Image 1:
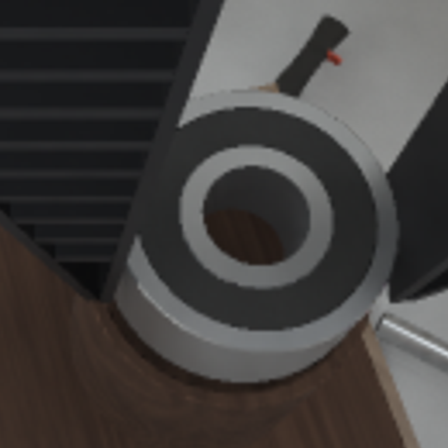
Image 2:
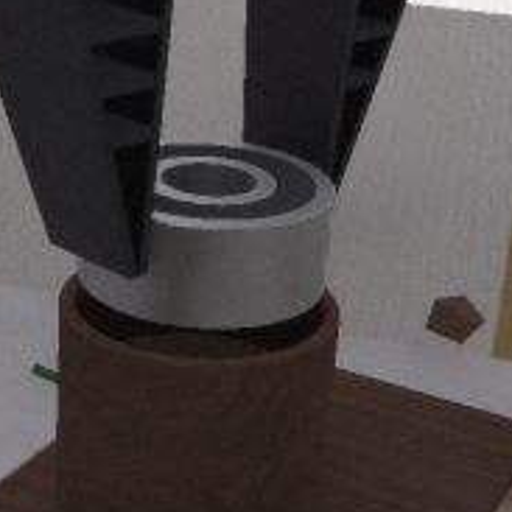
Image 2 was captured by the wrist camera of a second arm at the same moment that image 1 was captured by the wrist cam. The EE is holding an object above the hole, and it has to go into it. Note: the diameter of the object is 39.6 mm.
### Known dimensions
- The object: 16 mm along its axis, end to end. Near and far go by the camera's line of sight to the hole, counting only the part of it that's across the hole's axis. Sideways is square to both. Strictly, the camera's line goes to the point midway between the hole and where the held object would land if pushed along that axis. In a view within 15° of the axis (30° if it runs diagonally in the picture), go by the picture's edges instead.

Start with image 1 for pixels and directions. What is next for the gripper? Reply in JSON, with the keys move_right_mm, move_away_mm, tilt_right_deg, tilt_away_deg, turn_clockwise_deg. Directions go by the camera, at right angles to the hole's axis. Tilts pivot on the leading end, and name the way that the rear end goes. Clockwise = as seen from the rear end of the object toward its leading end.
{"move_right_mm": 0.0, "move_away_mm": 0.0, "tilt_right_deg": 0, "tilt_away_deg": 0, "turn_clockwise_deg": 0}
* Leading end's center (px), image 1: [235, 254]
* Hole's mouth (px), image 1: [229, 264]
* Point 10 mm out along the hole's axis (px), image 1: [241, 242]
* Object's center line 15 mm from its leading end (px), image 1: [255, 217]
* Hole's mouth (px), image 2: [200, 299]
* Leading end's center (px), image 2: [202, 273]
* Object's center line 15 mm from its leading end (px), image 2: [208, 184]
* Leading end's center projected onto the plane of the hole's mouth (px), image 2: [200, 299]
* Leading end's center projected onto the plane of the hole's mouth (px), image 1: [229, 265]
